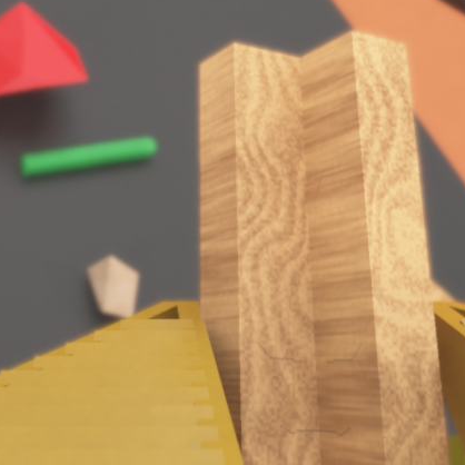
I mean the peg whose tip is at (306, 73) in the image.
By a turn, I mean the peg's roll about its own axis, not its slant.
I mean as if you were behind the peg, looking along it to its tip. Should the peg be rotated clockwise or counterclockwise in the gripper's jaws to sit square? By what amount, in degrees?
counterclockwise, 26 degrees
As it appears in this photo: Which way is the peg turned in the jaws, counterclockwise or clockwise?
clockwise
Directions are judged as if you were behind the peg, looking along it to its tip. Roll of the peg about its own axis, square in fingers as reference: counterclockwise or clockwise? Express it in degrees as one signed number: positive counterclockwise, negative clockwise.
-26
